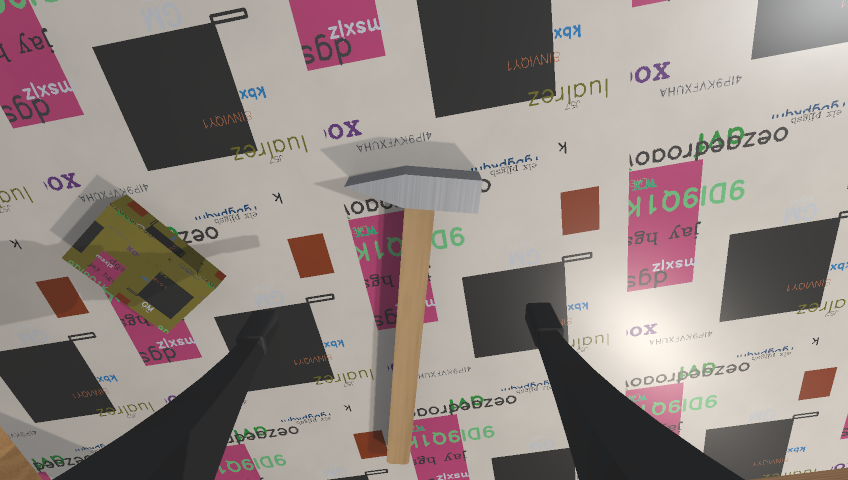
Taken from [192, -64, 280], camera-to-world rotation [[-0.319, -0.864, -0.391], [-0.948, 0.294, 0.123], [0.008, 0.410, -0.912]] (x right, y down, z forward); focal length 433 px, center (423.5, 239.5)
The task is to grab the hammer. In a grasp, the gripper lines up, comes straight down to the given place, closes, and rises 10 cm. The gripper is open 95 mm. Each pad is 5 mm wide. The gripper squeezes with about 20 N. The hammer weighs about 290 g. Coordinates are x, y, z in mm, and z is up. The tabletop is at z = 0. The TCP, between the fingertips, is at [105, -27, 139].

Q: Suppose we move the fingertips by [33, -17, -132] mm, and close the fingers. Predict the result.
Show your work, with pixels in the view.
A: Open fingertips: [341, 148] and [492, 144]
Their height above the table: 7 mm
Way in: clear.
Between the pads: nothing. They close 11 mm to the side of it.
Answer: The fingers miss it, and close on air.

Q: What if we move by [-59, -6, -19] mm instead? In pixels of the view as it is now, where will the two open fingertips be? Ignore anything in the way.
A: [356, 391] and [556, 385]

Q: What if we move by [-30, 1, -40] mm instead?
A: [327, 320] and [518, 315]
